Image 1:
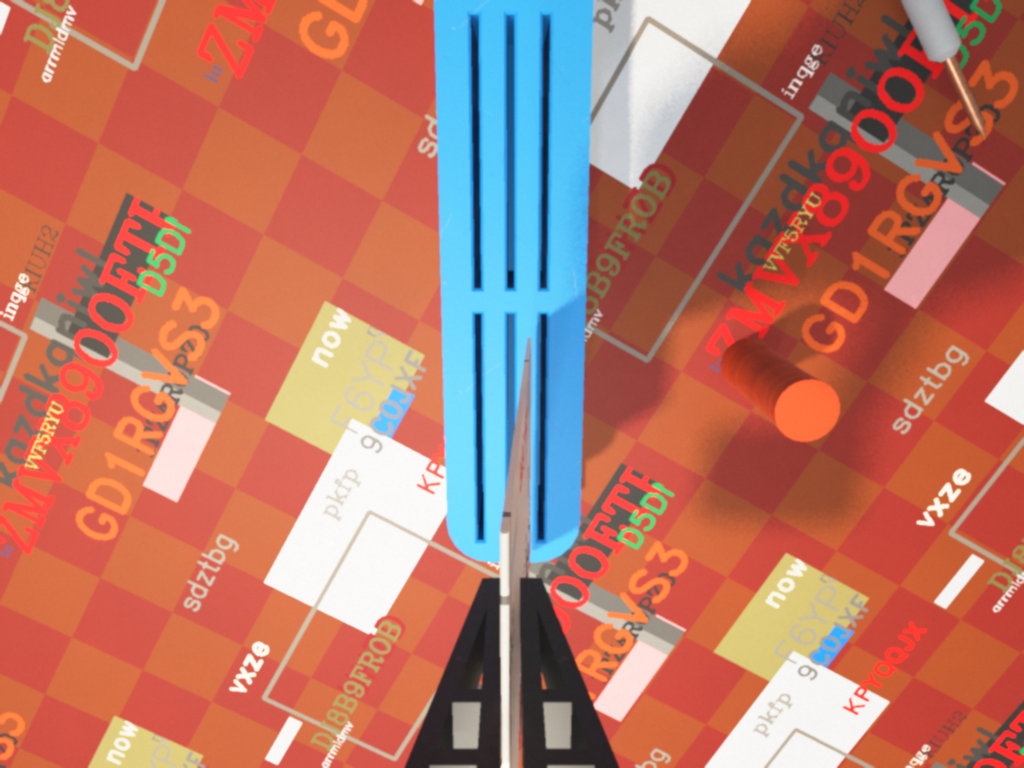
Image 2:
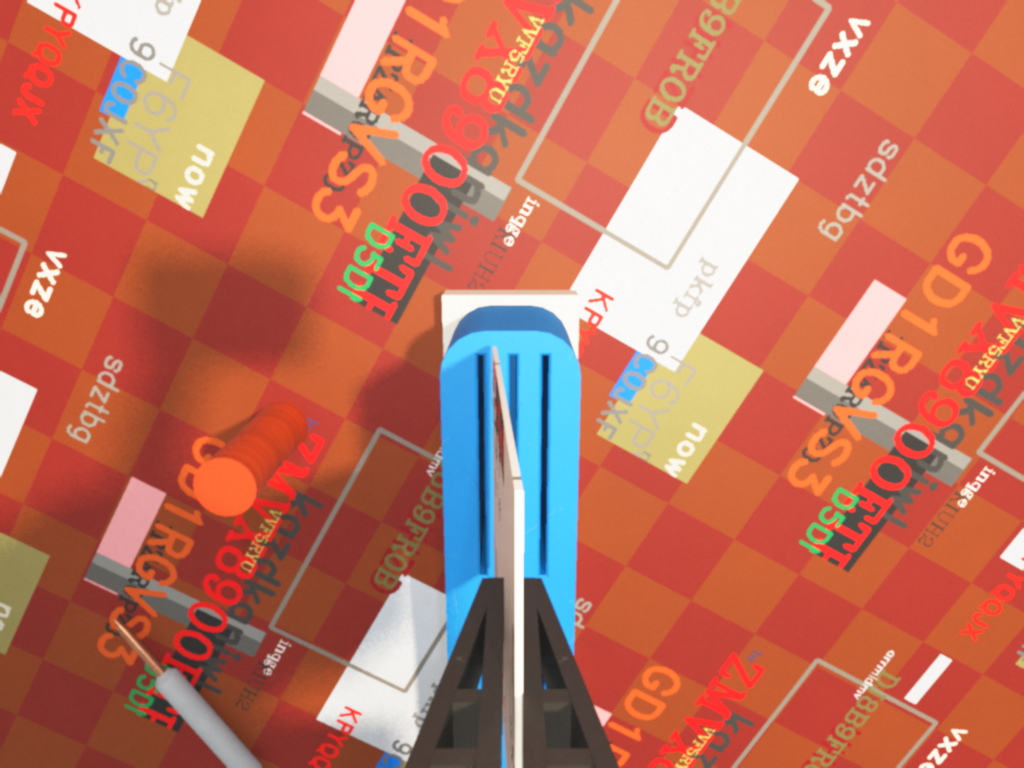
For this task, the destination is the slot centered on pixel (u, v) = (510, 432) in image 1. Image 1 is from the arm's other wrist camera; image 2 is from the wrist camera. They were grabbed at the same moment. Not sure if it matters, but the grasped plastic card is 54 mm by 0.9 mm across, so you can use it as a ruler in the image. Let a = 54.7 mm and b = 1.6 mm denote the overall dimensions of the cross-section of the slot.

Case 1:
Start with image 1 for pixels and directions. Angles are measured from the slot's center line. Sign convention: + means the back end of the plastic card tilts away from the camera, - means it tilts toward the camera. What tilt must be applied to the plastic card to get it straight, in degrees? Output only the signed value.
-2

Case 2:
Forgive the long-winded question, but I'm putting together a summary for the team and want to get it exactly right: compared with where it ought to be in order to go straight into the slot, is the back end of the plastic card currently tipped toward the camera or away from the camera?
Away

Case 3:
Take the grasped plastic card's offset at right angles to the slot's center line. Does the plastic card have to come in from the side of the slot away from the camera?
Yes

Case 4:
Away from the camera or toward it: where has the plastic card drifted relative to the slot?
Away from it

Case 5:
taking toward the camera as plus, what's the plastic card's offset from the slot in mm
-3.6 mm

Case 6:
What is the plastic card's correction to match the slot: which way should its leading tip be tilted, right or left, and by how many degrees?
Left, 3 degrees

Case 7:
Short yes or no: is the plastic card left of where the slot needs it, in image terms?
No

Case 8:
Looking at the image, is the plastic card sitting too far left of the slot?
No
